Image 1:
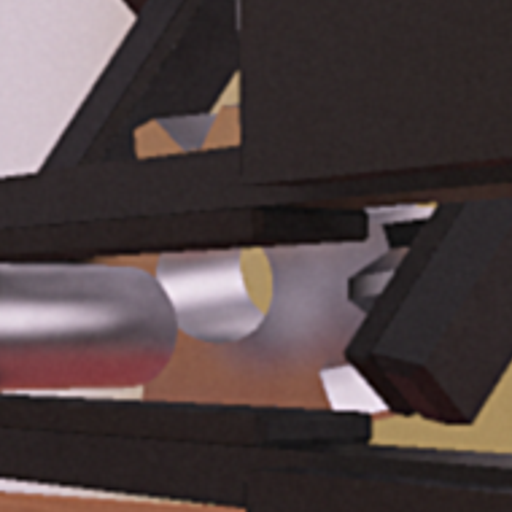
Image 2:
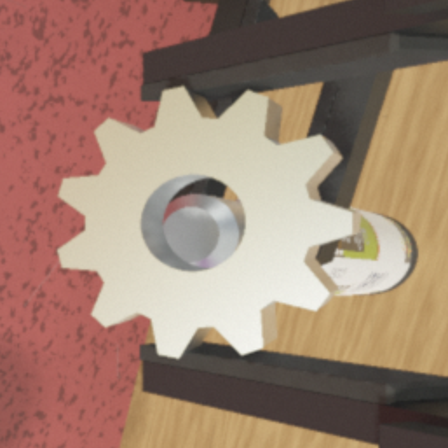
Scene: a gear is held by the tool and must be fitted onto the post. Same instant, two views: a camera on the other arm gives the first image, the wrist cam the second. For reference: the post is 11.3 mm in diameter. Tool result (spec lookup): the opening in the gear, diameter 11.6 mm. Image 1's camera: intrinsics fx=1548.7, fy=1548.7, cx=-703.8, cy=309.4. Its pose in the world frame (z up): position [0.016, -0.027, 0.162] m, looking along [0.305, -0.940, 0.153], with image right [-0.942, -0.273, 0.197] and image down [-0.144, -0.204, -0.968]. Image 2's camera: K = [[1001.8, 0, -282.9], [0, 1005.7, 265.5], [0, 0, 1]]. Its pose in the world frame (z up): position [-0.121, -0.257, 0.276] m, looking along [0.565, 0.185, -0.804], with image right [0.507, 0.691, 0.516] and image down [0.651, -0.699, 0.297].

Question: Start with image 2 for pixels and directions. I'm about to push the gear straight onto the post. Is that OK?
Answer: No. Tilt the gear's back end 7° to the far side, pivoting on its leading end. Shift the gear 2 mm toward the bottom of the picture and 4 mm to the far side. Then slide it straight on.
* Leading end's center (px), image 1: (212, 281)
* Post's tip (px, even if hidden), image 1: (137, 327)
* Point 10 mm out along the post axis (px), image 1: (215, 326)
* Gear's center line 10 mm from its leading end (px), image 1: (284, 270)
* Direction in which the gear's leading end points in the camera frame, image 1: [-0.92, 0.12, -0.38]
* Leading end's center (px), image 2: (211, 222)
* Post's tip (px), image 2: (189, 234)
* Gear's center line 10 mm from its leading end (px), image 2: (194, 223)
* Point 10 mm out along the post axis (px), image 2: (164, 232)
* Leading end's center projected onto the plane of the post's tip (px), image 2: (226, 225)
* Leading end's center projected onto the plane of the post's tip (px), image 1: (159, 280)
